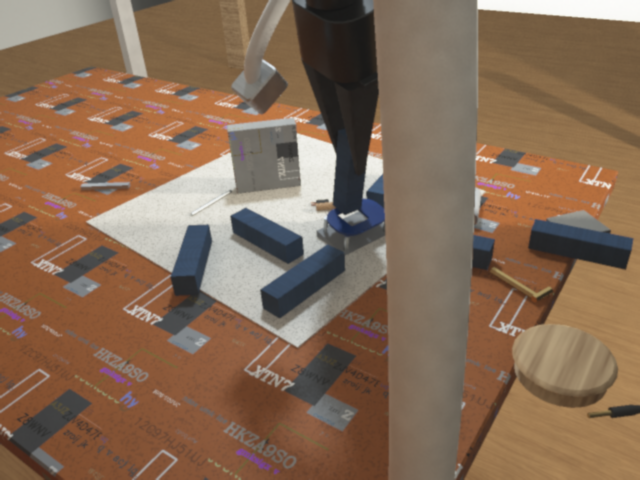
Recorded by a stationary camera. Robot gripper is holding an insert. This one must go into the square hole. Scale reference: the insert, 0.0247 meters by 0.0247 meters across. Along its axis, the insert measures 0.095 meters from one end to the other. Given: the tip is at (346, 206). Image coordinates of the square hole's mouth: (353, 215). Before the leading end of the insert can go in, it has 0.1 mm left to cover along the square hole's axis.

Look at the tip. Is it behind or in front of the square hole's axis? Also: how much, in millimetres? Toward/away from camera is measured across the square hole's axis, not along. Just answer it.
15.7 mm behind
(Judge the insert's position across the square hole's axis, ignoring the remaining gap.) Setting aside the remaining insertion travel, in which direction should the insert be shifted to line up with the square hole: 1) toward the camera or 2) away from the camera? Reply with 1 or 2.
1
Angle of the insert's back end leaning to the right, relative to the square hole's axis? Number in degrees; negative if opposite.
0
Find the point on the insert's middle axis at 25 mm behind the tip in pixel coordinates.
(348, 188)
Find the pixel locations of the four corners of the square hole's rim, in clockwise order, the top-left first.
(337, 213), (354, 206), (369, 217), (351, 225)
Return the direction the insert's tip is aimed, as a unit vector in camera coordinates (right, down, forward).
[-0.05, 0.75, 0.66]
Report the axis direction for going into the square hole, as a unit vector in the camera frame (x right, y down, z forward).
[-0.05, 0.75, 0.66]
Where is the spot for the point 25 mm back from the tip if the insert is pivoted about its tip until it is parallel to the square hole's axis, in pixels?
(348, 188)
